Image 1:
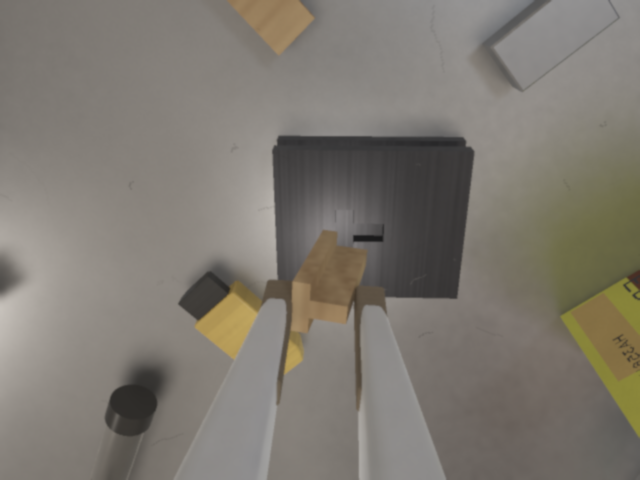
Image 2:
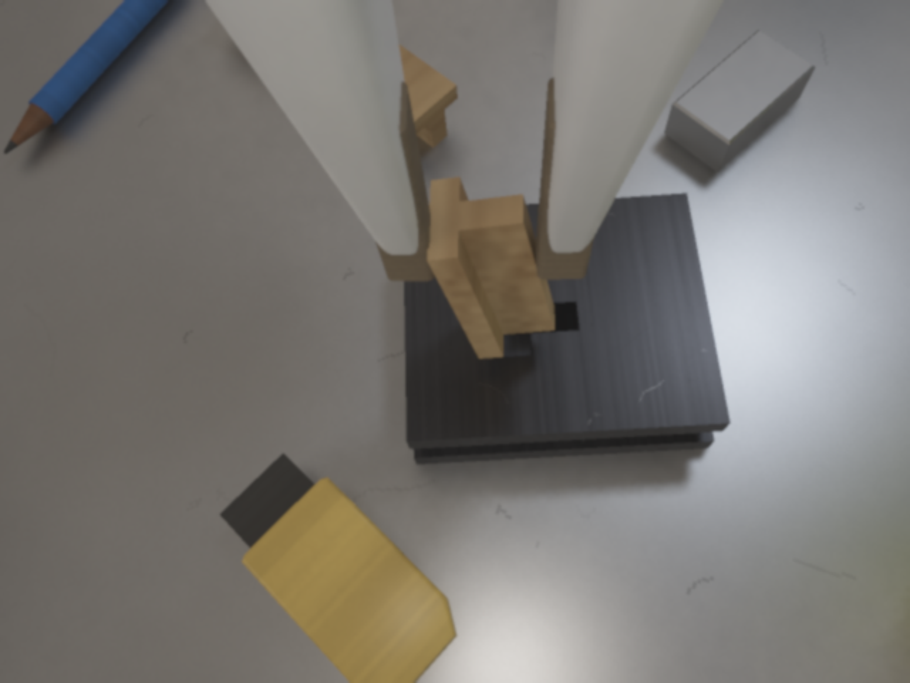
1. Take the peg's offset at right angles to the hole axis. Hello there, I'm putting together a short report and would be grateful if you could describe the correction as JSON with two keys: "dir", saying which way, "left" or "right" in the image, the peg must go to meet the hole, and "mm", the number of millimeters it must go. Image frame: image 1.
{"dir": "right", "mm": 5.0}

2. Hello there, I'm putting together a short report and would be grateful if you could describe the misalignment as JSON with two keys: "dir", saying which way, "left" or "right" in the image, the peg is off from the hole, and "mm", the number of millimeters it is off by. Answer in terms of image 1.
{"dir": "left", "mm": 5.0}

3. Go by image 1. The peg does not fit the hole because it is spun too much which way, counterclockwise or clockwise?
clockwise

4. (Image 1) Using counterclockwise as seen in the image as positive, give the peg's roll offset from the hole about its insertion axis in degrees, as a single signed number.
-3.5

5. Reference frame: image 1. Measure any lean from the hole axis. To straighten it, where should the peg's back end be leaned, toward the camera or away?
It should be leaned away from the camera.

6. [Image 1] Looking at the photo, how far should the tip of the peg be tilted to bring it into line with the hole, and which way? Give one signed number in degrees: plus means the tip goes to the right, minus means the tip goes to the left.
-9.9°

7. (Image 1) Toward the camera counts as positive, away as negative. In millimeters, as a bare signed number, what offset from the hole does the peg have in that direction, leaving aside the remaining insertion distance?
-3.7

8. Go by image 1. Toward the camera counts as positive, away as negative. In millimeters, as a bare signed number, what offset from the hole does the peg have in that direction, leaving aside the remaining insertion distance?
-3.7

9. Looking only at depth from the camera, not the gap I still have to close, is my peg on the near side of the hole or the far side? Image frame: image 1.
It's on the far side.
